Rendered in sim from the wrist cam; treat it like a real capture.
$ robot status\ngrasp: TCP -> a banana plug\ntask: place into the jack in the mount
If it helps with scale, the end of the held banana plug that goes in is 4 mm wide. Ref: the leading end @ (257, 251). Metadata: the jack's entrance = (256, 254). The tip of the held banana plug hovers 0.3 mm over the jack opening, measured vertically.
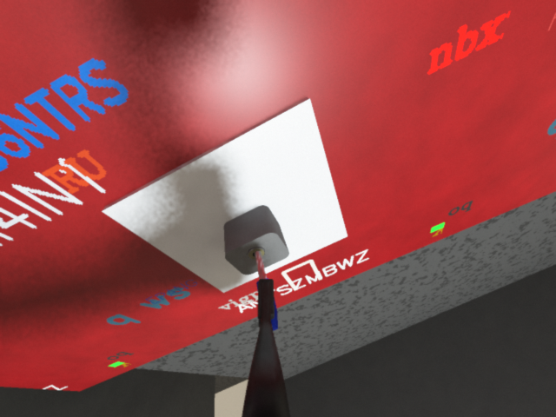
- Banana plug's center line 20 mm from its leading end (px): (264, 285)
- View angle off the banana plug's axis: 60 deg
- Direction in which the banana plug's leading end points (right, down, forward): [-0.22, -0.71, 0.66]
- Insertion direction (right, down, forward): [-0.22, -0.61, 0.76]
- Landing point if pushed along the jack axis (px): (257, 251)
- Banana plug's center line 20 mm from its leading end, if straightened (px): (263, 283)

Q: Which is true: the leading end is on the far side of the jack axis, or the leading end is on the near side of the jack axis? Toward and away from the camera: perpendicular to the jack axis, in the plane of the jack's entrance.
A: Near side

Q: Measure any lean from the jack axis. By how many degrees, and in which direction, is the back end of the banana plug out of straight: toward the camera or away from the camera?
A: 8°, away from the camera

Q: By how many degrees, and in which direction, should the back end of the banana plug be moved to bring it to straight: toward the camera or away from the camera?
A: 8°, toward the camera
